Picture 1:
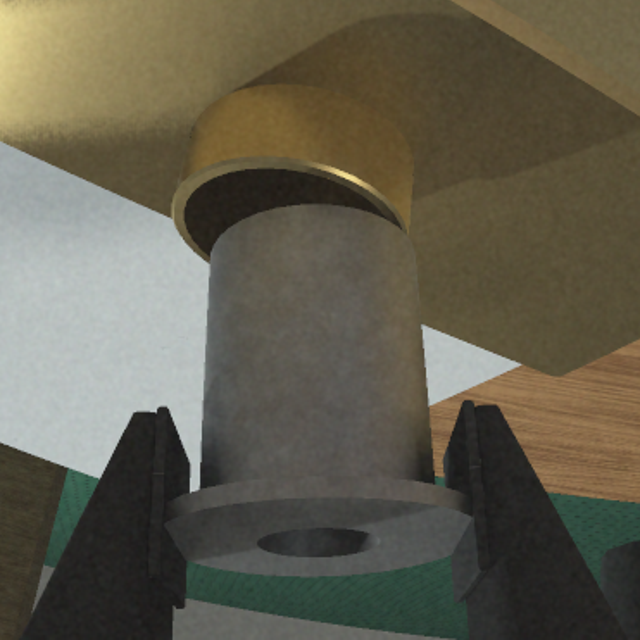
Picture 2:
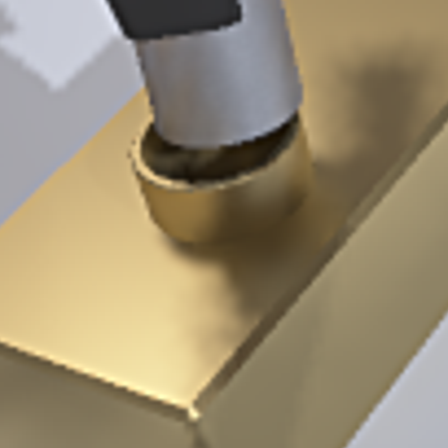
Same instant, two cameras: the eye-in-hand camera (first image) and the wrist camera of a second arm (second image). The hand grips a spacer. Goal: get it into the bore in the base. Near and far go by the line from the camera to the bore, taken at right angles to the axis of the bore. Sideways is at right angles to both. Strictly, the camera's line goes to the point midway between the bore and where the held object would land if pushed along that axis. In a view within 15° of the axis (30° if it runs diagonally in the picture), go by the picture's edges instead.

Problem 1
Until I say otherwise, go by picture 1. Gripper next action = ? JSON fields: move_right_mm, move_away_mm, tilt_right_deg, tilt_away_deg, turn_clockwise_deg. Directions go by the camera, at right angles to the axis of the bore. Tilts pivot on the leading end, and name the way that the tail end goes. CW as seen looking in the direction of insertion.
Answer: {"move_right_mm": -3.5, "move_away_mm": -2.4, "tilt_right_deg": -9, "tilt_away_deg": 1, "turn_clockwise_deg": 0}
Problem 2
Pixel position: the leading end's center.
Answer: (312, 263)
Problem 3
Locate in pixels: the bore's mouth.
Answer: (287, 234)
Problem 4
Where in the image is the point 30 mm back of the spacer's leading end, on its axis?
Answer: (317, 508)
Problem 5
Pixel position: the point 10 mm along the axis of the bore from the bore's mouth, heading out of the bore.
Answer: (274, 307)
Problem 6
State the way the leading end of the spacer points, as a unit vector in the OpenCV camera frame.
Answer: [-0.02, -0.77, 0.64]
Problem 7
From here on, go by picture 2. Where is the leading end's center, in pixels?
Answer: (229, 108)
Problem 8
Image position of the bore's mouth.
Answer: (214, 133)
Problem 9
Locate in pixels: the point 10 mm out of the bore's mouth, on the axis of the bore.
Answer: (198, 82)
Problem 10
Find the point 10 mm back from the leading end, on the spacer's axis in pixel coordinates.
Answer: (215, 53)
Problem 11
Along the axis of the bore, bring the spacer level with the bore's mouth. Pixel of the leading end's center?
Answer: (232, 118)
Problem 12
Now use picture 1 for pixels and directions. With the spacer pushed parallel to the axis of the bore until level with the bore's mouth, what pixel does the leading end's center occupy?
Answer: (314, 249)
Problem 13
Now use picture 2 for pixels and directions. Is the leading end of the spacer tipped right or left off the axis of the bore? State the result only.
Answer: Left
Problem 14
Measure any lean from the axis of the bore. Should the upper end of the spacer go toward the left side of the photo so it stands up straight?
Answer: Yes
